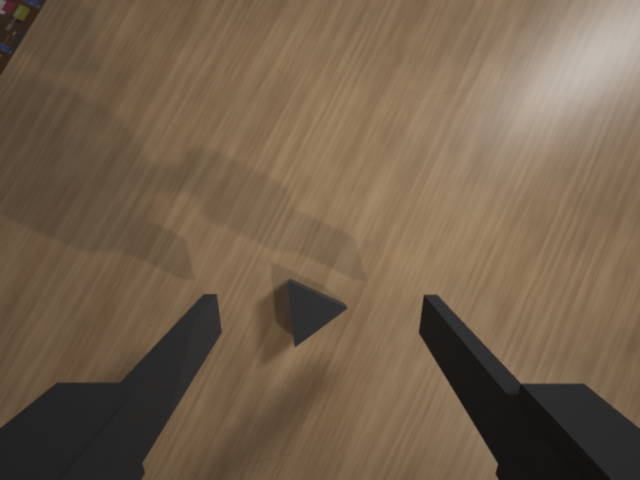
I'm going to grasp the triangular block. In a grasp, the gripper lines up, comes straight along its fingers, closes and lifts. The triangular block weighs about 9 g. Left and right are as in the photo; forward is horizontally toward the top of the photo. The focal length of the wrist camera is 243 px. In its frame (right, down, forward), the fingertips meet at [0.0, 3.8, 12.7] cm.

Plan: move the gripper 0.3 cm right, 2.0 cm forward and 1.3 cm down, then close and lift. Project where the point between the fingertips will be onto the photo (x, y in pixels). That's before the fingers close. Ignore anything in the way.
[325, 272]

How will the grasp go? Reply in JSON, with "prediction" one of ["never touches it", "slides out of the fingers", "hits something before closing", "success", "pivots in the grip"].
{"prediction": "never touches it"}

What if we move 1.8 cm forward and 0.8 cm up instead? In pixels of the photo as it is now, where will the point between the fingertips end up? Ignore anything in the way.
[320, 280]

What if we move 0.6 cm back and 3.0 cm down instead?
[320, 311]
